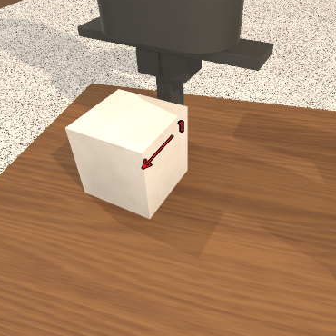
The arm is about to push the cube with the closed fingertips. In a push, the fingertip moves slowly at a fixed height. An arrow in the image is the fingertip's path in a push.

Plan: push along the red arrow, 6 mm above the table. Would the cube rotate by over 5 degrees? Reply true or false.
false
